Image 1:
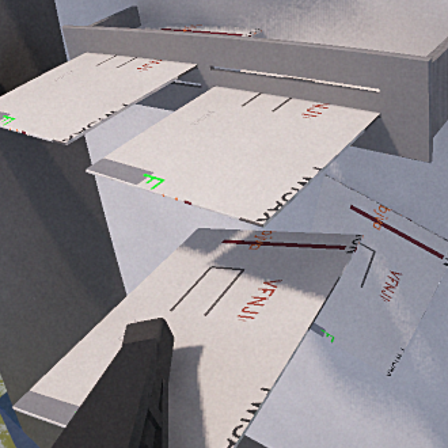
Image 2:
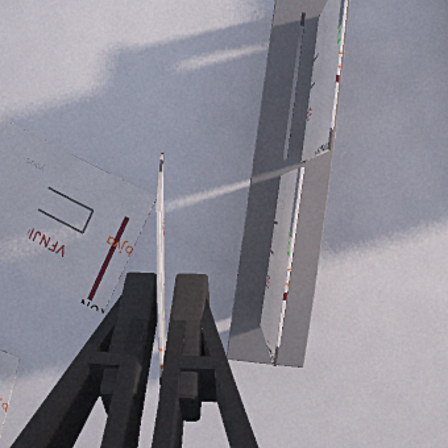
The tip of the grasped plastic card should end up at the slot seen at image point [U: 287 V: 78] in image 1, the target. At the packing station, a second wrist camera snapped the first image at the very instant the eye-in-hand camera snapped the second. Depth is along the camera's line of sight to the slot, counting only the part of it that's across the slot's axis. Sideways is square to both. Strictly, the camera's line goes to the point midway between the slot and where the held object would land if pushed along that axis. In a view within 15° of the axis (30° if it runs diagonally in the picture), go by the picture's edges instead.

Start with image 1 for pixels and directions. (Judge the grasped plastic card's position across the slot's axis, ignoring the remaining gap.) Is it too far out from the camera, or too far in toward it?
Too far out from the camera, 31.9 mm.

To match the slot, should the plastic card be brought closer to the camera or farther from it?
Closer

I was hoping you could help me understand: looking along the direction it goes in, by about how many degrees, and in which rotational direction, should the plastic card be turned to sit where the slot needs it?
8° clockwise

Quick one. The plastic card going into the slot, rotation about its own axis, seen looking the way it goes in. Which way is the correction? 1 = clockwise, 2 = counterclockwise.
1

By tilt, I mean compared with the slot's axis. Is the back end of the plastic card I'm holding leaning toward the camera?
Yes.

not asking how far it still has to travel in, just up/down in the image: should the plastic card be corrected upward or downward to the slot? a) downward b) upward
b

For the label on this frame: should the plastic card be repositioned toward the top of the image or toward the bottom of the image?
Top
